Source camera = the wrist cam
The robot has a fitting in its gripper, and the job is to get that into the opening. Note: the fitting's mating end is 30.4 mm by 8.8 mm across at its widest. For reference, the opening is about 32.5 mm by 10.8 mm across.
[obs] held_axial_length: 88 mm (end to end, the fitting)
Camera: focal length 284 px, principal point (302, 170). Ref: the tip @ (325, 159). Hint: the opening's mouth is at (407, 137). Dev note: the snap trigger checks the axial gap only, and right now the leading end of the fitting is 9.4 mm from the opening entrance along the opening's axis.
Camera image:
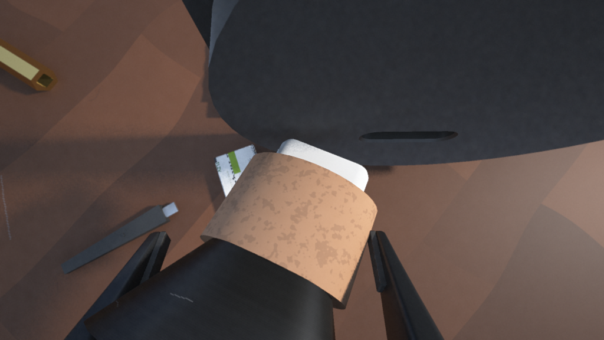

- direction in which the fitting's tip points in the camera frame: [0.41, -0.77, 0.50]
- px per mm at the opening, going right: 3.0
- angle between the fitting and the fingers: 27 deg
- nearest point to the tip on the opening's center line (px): (409, 162)
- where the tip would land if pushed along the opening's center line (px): (324, 131)
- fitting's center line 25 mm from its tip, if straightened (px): (326, 237)

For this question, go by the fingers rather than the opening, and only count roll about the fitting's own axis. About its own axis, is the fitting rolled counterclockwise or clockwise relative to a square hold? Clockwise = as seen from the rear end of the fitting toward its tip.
clockwise

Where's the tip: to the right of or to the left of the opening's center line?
left

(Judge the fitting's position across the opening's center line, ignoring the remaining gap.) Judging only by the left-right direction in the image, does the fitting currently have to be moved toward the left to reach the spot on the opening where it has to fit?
No

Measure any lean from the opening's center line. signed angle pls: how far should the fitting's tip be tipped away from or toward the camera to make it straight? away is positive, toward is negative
-27°

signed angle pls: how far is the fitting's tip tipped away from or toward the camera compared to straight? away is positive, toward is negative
+27°

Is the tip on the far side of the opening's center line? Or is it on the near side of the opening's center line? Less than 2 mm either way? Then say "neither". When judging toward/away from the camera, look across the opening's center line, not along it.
near side

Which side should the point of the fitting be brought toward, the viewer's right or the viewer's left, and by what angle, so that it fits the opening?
The viewer's left, 19°

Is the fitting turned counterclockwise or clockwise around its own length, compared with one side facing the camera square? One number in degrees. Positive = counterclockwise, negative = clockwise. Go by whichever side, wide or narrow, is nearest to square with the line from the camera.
8
